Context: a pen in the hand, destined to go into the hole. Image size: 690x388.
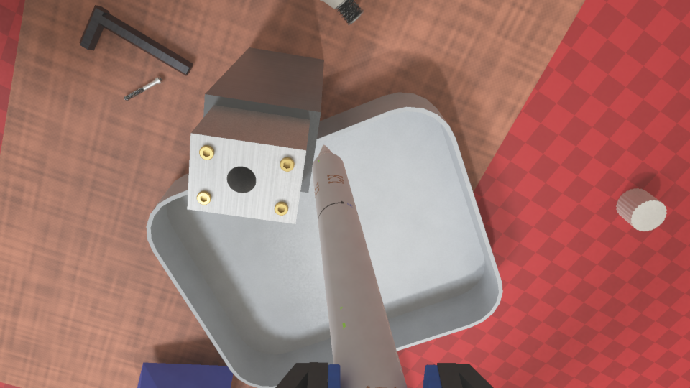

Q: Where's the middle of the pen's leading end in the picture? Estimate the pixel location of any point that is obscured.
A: [323, 146]
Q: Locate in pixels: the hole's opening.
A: [241, 179]
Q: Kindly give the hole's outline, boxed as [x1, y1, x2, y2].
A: [226, 166, 256, 193]
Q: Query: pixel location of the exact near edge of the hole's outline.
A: [244, 166]
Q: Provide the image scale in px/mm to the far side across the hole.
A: 2.7
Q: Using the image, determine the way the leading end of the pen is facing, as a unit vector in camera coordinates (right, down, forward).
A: [-0.09, -0.39, 0.92]
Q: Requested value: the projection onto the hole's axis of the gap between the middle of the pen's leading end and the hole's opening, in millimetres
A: 3.5 mm
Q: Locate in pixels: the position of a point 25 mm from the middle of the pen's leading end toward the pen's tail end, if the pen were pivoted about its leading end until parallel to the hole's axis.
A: [322, 177]
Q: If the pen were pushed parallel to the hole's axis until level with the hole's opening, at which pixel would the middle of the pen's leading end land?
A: [324, 142]
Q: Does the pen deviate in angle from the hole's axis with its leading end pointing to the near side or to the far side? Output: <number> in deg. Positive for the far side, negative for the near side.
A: 2.4
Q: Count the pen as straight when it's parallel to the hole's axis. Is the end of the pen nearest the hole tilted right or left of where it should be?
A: left
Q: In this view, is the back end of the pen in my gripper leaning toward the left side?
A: No
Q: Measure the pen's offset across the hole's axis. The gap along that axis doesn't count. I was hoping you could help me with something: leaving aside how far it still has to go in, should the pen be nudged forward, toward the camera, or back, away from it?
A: back
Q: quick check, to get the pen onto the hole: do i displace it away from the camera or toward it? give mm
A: away from the camera, 19.6 mm
